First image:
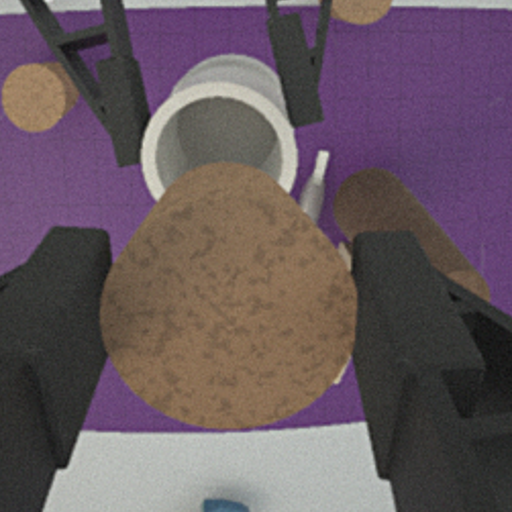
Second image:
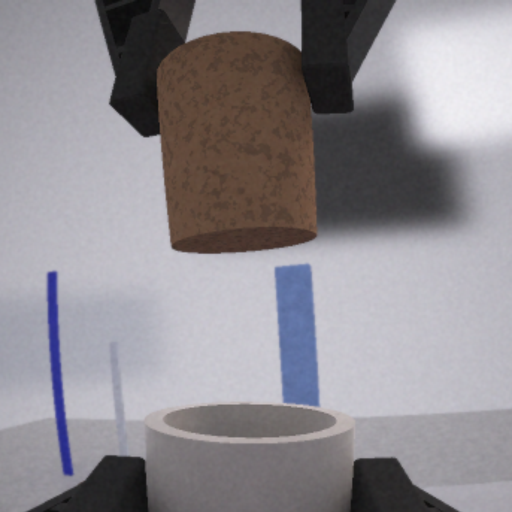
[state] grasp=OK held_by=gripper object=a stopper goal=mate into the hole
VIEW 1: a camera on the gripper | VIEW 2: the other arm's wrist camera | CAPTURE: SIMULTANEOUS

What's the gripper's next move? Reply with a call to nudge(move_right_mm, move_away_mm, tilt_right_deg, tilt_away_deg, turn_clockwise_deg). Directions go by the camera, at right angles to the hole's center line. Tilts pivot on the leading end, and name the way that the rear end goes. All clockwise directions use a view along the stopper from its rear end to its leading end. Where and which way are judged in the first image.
nudge(-4.4, -5.2, -3, 6, 0)
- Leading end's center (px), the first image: (225, 236)
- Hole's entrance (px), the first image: (218, 160)
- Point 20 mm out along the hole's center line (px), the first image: (211, 186)
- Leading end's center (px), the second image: (244, 242)
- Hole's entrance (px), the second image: (249, 417)
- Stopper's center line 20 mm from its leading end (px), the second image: (236, 142)
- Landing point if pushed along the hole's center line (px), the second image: (241, 410)
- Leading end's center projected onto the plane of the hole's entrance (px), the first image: (233, 185)

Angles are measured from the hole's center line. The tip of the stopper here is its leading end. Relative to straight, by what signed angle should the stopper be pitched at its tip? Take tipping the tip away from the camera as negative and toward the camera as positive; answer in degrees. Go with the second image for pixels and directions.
+3.8°
